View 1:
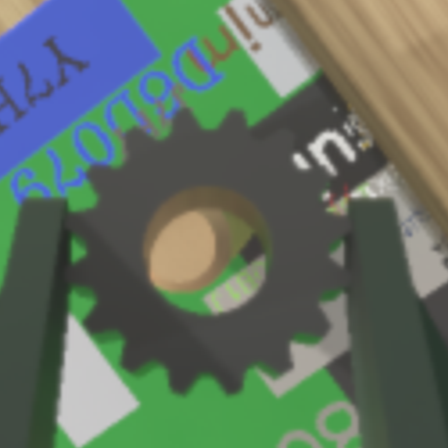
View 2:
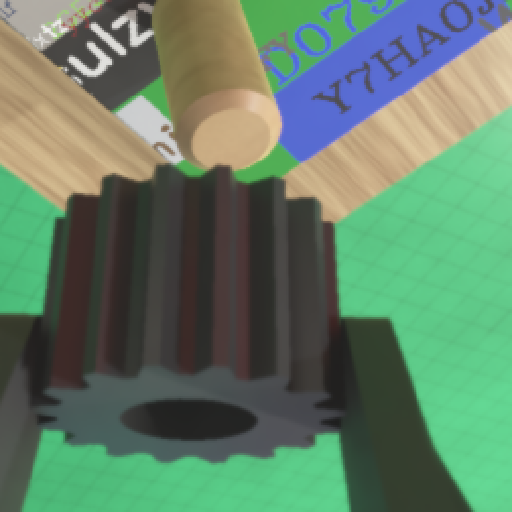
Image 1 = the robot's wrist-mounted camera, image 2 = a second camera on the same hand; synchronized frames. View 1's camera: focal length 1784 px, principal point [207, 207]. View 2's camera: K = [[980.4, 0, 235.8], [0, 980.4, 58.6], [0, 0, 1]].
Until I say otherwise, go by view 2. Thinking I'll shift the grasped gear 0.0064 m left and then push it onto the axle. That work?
No. That move goes the wrong way. Swing the grasped gear's back end 13.0° right and 16.3° toward the camera, pivoting on its leading end. Shift the grasped gear 0.0064 m right. Then slide it straight on.
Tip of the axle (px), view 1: [177, 244]
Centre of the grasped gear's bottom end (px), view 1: [207, 266]
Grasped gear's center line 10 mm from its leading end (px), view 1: [207, 258]
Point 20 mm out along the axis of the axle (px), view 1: [141, 281]
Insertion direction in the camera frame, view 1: [0.18, -0.19, 0.97]
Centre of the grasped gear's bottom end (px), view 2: [195, 235]
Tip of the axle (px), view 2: [231, 140]
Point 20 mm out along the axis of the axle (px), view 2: [265, 264]
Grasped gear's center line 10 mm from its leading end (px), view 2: [192, 325]
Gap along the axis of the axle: 0.0141 m
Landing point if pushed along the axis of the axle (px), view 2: [177, 150]
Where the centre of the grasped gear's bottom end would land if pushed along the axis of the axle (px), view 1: [229, 241]
